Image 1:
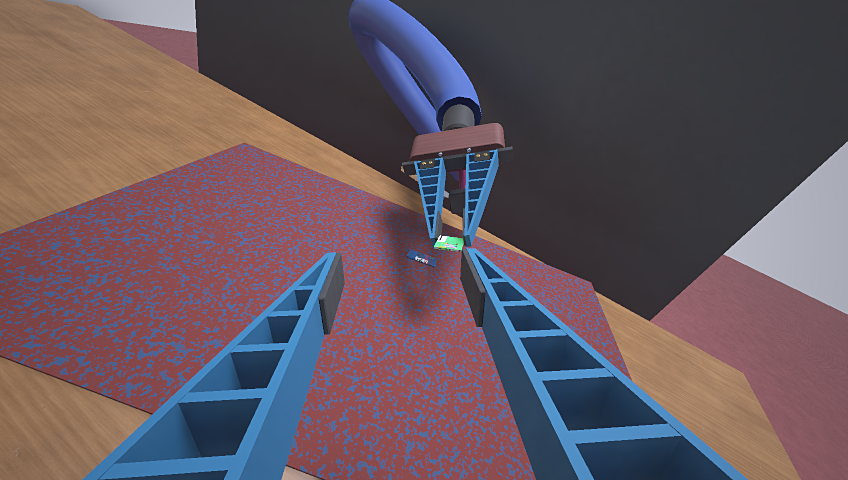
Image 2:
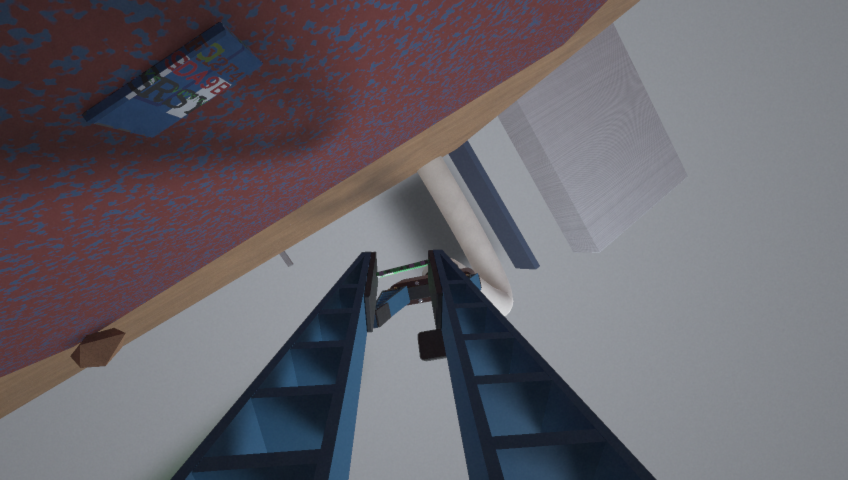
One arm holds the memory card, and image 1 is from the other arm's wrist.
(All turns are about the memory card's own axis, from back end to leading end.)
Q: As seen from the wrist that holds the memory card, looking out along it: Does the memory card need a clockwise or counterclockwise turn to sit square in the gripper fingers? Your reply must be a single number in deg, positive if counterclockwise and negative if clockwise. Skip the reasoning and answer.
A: -12

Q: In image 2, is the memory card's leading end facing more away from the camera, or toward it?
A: Away
